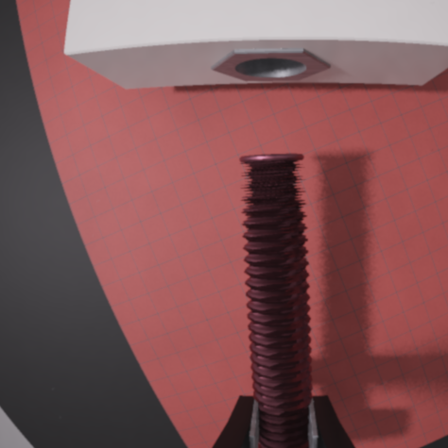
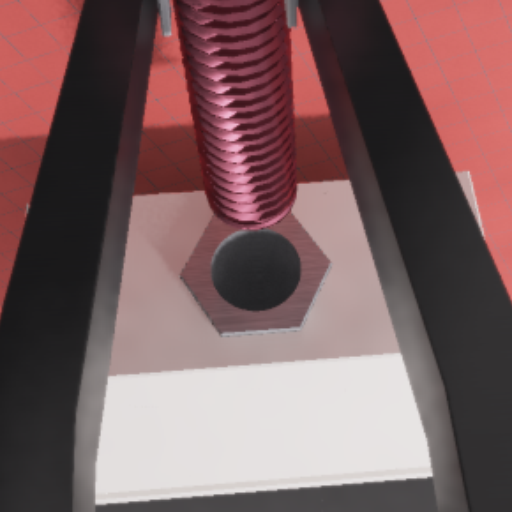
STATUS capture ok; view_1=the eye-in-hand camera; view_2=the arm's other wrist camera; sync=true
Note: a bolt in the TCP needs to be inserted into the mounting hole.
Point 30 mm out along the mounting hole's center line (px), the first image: (271, 171)
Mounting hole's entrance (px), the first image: (270, 68)
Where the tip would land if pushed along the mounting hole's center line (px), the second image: (254, 247)
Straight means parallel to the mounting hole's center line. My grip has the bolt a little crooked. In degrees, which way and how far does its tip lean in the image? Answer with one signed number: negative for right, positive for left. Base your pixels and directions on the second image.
-2°
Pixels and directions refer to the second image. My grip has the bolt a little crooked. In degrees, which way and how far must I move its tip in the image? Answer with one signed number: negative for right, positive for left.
2°
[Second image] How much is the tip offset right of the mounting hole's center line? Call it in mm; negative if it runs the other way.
-0.1
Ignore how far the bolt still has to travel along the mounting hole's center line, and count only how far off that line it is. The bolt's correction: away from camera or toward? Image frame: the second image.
Toward the camera.
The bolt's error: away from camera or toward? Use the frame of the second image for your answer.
Away from the camera.
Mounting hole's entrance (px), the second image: (255, 268)
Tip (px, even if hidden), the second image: (251, 192)
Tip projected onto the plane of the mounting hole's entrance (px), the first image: (271, 73)
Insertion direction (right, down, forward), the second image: [0.03, 0.64, 0.77]
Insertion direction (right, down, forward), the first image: [-0.01, -1.00, -0.01]
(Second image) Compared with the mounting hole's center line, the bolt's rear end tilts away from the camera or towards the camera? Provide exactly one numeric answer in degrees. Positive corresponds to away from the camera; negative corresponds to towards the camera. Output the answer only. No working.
1
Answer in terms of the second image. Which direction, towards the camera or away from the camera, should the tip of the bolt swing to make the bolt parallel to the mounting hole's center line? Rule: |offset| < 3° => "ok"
ok
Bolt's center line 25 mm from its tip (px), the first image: (275, 238)
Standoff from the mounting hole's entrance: 25.0 mm
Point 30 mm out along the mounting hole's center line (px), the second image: (252, 202)
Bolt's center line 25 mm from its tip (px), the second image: (244, 124)
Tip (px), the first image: (271, 155)
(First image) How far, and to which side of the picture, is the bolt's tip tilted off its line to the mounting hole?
2° to the left
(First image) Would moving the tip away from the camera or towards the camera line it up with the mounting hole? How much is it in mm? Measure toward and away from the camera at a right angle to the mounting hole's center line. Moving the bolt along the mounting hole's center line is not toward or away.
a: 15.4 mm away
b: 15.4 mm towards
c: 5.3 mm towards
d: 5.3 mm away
c
